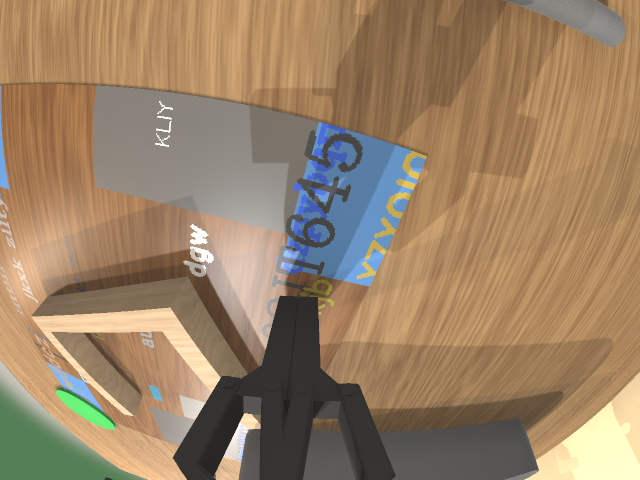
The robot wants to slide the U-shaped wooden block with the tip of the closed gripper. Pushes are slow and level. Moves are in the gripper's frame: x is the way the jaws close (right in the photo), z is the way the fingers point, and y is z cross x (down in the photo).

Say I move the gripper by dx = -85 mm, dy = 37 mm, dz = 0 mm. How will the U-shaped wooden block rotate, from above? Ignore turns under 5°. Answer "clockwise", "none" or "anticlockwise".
none

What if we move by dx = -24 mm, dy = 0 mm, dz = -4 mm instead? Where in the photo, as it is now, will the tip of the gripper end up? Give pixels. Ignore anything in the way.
(246, 311)
